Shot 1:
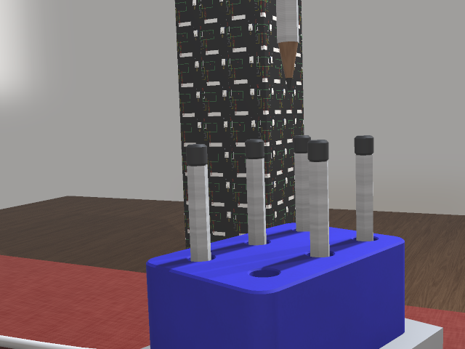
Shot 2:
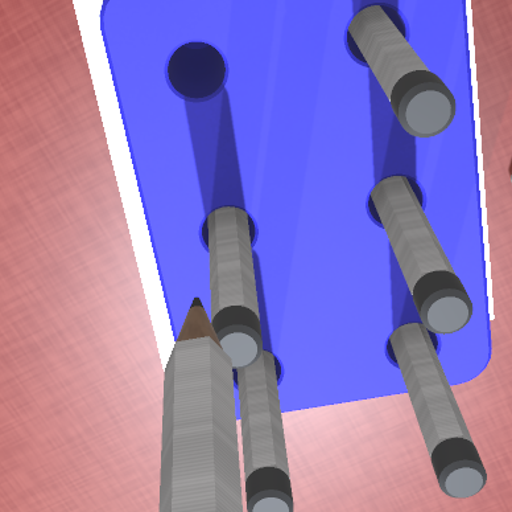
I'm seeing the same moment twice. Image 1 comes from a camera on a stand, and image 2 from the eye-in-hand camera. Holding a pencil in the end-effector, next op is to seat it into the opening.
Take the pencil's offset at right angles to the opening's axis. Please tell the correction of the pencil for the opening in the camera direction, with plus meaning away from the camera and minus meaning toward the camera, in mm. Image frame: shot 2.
-14.5 mm

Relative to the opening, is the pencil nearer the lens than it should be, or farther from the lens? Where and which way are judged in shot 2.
Farther
